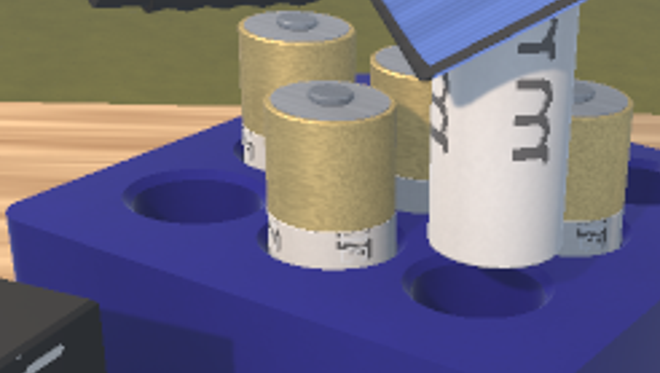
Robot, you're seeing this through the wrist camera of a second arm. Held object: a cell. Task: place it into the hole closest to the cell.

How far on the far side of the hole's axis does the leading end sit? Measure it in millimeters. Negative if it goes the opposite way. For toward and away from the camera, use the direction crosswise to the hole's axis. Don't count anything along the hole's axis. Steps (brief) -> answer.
Leading end at (495, 241), hole at (478, 283)
Gap along the axis ≈ 7.7 mm
Pushed straight in, it lands at (492, 292)
Its miss has a component of 7.9 px nearer to the camera
Scale that way ≈ 3.12 px/mm
Offset = 7.9 / 3.12 = 2.5 mm
Answer: -2.5

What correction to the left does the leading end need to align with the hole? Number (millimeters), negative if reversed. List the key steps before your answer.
Leading end at (495, 241), hole at (478, 283)
Gap along the axis ≈ 7.7 mm
Pushed straight in, it lands at (492, 292)
Its miss has a component of 14.2 px to the right
Scale that way ≈ 7.12 px/mm
Offset = 14.2 / 7.12 = 2.0 mm
Answer: +2.0

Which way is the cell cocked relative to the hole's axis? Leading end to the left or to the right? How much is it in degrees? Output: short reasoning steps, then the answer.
Leading end at (495, 241)
20 mm back along its center line: (502, 101)
If it were straight, that would be at (502, 101)
The difference has a component of 0.0 px to the right
At about 7.7 px/mm, that's 0.0 / 7.7 = 0.0 mm
Its tail end leans asin(0.0 / 20) = 0° that way
Answer: 0°

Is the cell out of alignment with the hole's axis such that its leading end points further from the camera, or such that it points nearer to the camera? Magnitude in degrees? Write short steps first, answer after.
If it were straight, the cell would be seen about 66° from end-on
It's seen about 66° from end-on
Its tail end leans 66 - 66 = 0°
Answer: 0°
